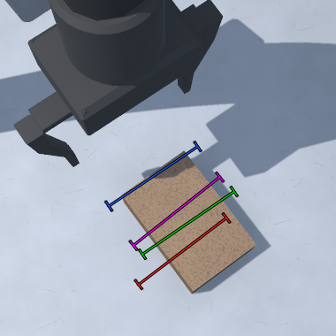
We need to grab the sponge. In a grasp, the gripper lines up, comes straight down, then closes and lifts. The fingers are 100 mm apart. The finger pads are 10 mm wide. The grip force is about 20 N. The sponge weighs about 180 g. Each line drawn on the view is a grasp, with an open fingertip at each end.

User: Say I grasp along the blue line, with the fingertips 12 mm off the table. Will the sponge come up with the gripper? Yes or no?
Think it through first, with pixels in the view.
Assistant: Open fingertips: [108, 206] and [197, 146]
Way in: clear.
The fingers overlap it by 18 mm from their tips.
Width at the pads: 68 mm
Once gripped, the pads press on it head-on.
Weight: about 180 g
Center of mass: [187, 222], 53 mm horizontally from the middle of where it's gripped
The pads can hold that.
Answer: Yes
